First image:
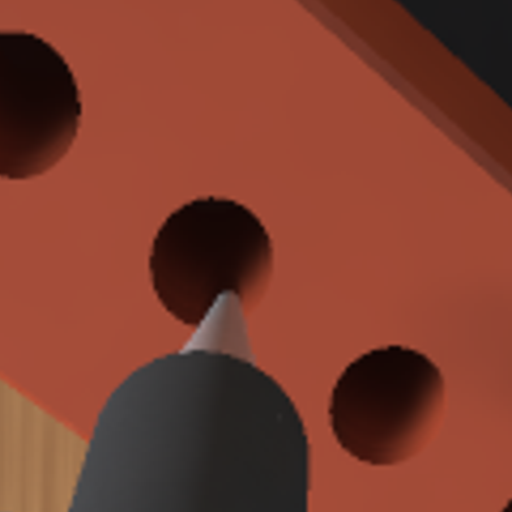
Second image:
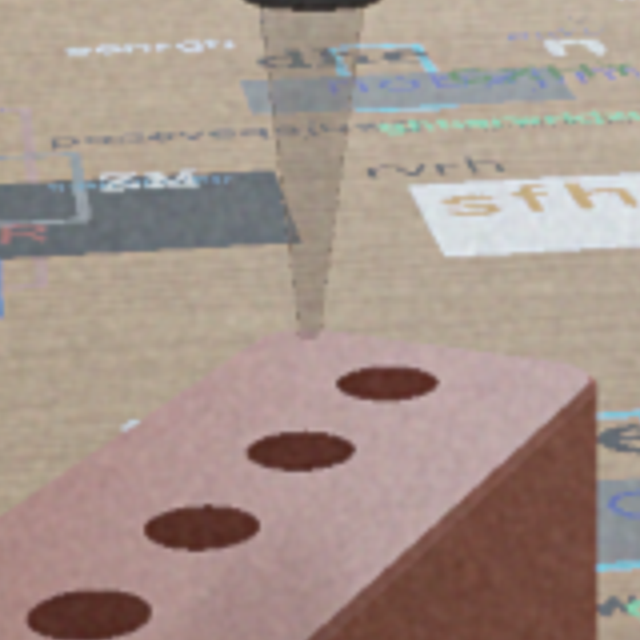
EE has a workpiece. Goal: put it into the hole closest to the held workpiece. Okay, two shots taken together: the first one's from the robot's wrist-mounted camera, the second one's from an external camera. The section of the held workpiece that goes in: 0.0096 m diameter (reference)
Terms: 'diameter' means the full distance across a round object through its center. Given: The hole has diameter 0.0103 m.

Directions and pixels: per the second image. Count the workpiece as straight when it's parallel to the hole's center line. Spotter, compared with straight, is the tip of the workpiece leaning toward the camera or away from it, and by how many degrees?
Toward the camera, 4°
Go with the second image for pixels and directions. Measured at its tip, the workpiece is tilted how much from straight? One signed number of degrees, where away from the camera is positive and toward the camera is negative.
-4°
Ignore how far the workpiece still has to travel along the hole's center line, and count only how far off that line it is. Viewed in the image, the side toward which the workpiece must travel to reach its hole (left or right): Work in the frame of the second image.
Left
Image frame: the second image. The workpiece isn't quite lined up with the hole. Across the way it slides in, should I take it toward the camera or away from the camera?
away
